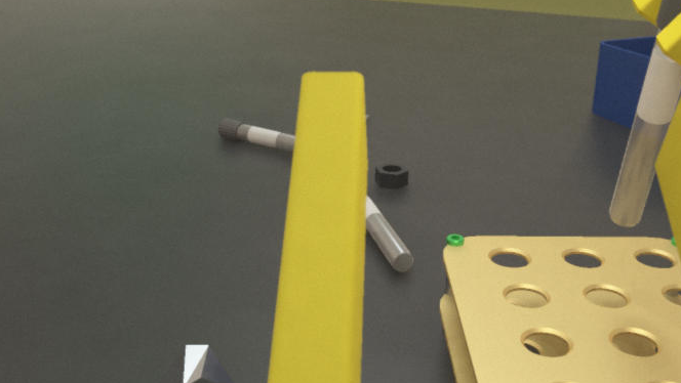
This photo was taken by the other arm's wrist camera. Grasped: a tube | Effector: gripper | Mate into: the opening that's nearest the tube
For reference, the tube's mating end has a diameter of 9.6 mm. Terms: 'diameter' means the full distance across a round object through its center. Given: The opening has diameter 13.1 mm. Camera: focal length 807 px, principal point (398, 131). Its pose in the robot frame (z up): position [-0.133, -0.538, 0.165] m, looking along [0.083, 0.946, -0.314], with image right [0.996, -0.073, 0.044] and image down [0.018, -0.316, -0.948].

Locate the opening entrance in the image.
(606, 295)

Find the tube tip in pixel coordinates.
(624, 216)

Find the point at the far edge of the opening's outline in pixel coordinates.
(608, 286)

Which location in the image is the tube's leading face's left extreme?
(610, 213)

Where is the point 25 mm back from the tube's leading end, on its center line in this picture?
(641, 156)

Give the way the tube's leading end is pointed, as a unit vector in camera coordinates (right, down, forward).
[-0.02, 0.77, 0.64]

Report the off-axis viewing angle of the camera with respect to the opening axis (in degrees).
61.9

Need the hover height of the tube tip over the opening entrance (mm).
27.4

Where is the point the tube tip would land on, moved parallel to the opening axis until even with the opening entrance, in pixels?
(613, 295)

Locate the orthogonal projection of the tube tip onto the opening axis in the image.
(617, 217)

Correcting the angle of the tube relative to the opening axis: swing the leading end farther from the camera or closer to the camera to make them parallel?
closer

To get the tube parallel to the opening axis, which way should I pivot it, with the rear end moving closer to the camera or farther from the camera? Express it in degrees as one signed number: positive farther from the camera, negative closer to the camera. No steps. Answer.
21.1

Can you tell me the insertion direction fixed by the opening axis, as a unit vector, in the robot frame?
[0.00, 0.00, -1.00]

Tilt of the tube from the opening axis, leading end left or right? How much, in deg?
5.5 degrees left

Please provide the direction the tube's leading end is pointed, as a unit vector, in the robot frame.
[0.04, 0.37, -0.93]

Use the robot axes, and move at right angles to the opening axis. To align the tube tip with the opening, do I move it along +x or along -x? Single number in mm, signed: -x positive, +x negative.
2.2

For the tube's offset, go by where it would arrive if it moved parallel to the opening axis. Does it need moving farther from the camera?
No.
